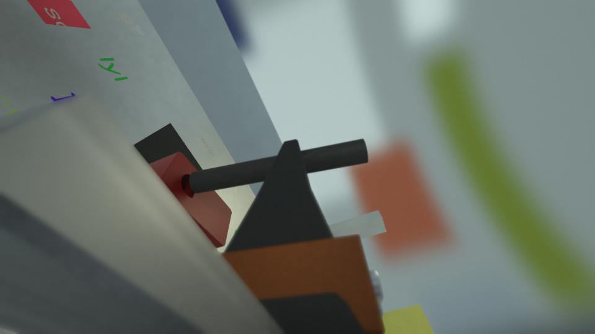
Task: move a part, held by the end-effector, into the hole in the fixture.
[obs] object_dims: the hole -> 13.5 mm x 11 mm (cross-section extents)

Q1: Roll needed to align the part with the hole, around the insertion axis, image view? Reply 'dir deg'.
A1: cw 11.4
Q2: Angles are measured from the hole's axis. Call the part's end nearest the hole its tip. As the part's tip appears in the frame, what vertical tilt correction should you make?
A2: Tip tilted down
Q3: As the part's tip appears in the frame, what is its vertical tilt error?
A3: Tip tilted up
